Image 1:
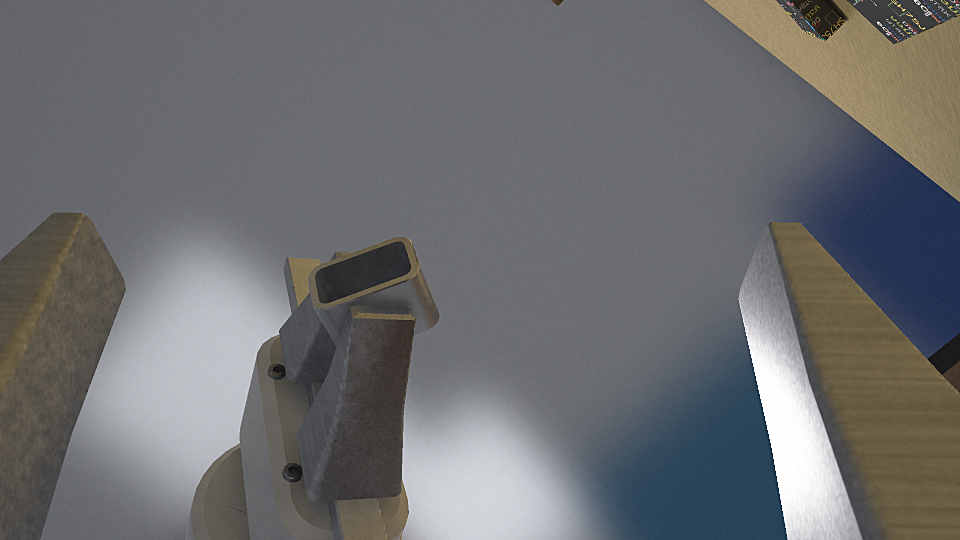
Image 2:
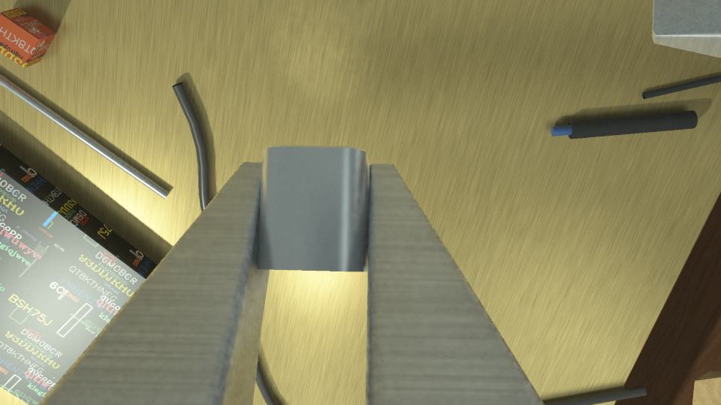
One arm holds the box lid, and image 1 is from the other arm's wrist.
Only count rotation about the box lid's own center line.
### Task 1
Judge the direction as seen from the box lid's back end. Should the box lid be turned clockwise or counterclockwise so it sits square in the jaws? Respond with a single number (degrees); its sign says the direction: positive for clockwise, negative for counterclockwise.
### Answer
2
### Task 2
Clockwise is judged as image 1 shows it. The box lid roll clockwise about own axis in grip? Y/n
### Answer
Yes
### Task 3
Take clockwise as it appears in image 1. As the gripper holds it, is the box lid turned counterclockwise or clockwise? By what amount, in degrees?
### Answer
Clockwise, 2°
